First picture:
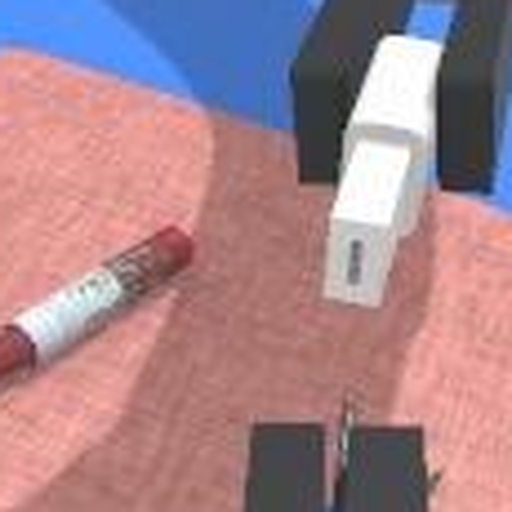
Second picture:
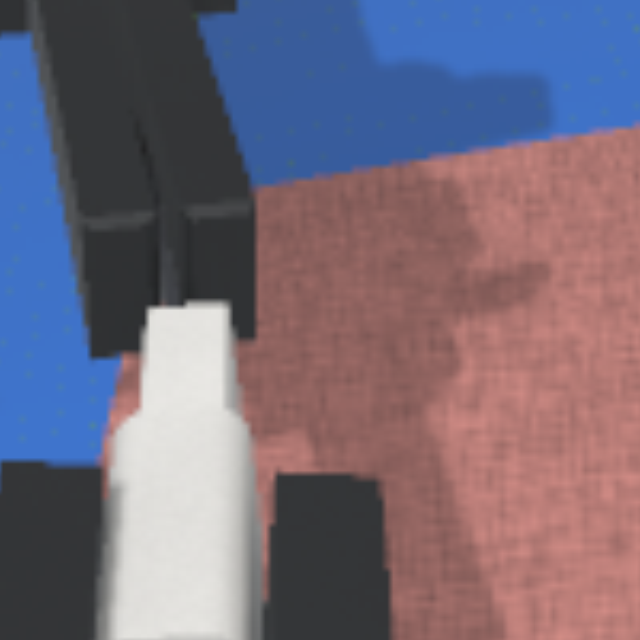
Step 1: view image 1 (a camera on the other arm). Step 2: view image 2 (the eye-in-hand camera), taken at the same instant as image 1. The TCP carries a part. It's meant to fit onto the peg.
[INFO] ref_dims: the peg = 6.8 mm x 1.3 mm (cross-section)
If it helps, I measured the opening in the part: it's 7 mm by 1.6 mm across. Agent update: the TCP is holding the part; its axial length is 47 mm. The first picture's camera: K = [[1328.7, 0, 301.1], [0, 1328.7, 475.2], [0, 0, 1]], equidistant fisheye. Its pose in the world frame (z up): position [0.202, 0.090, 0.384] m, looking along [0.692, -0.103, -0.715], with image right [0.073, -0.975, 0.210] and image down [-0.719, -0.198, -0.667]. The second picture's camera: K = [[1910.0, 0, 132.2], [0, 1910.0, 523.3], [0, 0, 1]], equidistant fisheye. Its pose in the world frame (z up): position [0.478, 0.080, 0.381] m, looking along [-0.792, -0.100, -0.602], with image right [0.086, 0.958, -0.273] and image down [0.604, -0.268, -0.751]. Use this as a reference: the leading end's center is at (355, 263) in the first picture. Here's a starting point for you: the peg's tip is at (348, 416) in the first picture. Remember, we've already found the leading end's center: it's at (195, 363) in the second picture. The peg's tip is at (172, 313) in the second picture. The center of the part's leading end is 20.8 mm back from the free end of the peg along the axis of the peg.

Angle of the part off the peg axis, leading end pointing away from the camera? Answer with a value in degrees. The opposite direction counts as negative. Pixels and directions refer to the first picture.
-7

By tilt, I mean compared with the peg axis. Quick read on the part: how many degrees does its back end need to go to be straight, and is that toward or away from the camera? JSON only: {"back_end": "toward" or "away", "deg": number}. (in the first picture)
{"back_end": "toward", "deg": 7}

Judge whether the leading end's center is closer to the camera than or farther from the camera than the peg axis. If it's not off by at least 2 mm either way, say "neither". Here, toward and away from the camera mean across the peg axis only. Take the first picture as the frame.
Closer

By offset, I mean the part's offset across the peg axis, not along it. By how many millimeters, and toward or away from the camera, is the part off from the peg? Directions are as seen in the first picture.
4.8 mm toward the camera.

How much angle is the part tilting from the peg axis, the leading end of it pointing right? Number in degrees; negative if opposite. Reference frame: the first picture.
-7

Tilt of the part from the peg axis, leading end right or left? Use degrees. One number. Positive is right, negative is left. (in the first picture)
-7
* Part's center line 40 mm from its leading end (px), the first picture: (403, 109)
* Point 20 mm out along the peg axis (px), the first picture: (360, 295)
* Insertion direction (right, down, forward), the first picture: [-0.09, 0.78, -0.61]
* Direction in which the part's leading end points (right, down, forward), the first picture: [-0.21, 0.69, -0.69]
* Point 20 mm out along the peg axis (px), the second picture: (189, 406)
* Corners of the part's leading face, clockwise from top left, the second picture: (146, 306), (228, 300), (242, 417), (163, 423)
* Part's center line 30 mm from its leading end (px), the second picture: (186, 579)
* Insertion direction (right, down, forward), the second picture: [-0.06, -0.52, 0.85]
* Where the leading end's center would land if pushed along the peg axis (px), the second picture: (177, 270)
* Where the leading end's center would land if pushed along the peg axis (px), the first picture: (342, 387)

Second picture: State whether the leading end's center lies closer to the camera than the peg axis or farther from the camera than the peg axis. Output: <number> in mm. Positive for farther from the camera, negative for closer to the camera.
-4.7
